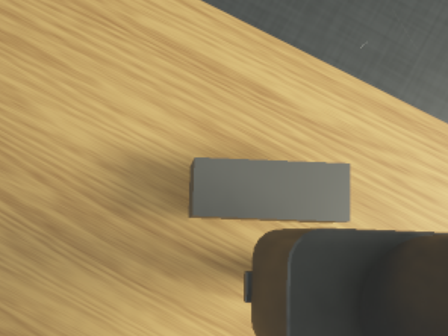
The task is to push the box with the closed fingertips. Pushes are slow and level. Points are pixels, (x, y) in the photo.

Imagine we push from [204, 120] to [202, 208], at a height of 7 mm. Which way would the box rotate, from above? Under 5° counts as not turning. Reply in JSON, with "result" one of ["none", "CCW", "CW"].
{"result": "CCW"}
